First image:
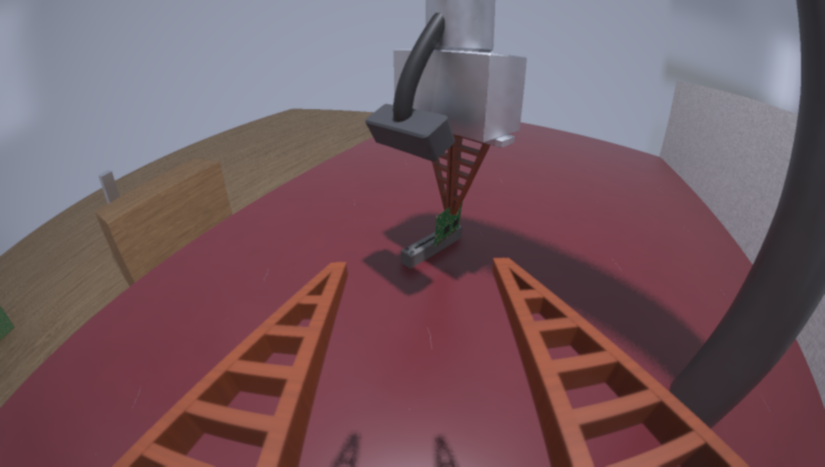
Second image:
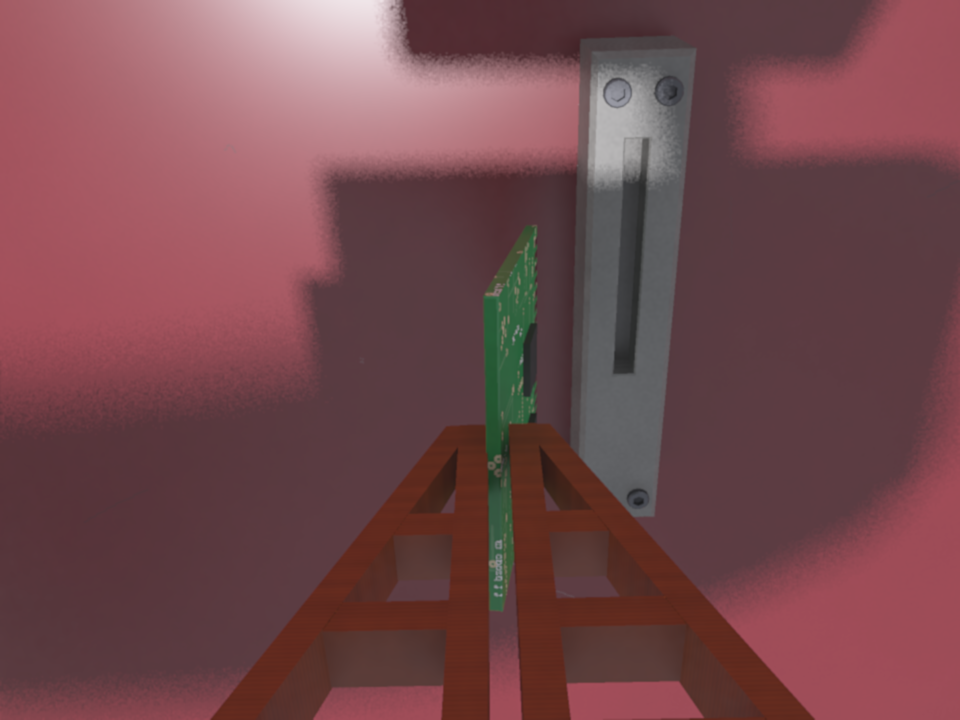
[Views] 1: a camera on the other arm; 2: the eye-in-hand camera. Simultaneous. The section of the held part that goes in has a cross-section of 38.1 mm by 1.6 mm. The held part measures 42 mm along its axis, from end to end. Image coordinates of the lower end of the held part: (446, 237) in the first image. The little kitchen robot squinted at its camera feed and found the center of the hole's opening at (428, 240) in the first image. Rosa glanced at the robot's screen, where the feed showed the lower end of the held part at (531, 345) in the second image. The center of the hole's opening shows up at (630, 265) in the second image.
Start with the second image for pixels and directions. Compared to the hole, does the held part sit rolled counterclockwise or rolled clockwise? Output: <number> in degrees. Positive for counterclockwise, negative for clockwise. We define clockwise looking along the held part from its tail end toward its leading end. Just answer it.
0

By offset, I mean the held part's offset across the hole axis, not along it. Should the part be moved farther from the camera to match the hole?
No

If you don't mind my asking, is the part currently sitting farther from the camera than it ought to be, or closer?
farther

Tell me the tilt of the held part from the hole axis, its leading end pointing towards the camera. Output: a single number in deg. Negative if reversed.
-11

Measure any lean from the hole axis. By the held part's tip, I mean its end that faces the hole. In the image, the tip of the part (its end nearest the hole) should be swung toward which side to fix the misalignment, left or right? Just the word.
left

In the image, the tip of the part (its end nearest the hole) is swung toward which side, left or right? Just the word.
right
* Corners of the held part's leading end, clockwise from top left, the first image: (433, 246), (457, 228), (458, 229), (434, 247)
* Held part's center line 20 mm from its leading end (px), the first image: (448, 223)
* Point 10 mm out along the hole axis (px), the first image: (428, 232)
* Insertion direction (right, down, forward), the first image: [-0.03, 0.84, 0.54]
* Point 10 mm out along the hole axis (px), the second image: (641, 290)
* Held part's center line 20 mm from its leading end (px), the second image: (516, 392)
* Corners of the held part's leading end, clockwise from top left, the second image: (526, 225), (537, 225), (536, 454), (526, 453)
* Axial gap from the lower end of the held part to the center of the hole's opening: 7.2 mm
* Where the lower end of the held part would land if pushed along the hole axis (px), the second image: (529, 325)
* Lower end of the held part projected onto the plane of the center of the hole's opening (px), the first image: (445, 243)

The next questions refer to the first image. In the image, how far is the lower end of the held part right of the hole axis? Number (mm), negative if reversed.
18.9

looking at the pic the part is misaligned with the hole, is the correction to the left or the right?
to the left
